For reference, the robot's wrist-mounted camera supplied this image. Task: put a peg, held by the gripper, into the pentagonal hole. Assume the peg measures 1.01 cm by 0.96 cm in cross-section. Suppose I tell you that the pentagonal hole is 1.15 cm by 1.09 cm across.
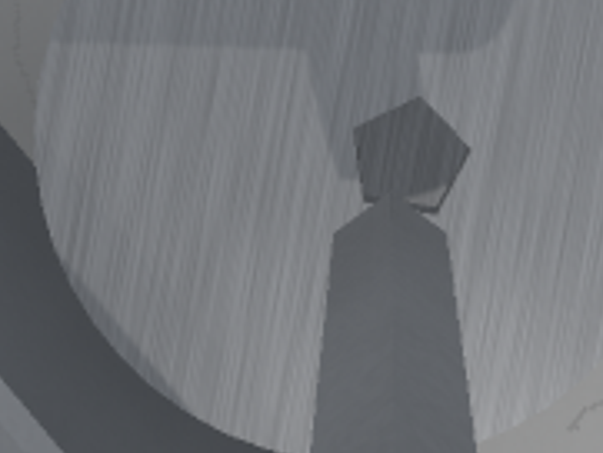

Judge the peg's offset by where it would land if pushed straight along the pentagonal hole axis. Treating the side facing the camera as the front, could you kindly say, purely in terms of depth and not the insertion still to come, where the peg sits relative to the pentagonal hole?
Behind it

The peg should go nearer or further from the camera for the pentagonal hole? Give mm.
Nearer, 6.0 mm.

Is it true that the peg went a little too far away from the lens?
Yes

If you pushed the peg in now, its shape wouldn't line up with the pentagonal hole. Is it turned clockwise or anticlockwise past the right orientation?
It's turned anticlockwise past it.

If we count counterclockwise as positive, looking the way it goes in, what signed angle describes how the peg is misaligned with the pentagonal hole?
10°

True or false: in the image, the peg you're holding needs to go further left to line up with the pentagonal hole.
False

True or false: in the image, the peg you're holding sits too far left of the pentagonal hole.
True
